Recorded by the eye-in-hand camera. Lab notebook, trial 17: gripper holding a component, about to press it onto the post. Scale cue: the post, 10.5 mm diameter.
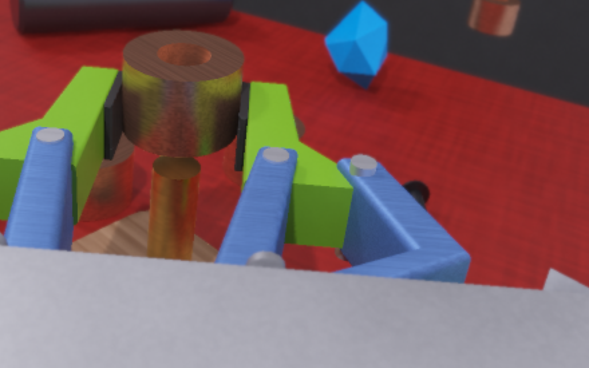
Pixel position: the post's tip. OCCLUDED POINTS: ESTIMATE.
[176, 166]
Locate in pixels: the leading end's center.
[180, 127]
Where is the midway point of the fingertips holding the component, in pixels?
[183, 102]
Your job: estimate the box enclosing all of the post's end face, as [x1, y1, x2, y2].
[152, 153, 200, 179]
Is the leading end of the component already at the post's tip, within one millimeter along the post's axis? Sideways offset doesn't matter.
No
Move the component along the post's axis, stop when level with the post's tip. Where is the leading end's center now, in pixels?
[177, 160]
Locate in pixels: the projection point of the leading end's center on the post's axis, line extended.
[179, 132]
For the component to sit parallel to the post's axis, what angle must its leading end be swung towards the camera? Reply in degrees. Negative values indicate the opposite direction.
+1
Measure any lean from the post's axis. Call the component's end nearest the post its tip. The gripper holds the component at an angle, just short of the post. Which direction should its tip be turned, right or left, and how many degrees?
Left, 2 degrees
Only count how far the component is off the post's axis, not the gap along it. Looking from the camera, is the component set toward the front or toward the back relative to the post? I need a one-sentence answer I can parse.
It is set toward the back.
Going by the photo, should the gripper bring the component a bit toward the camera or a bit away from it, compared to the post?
A bit toward the camera, 2 mm.
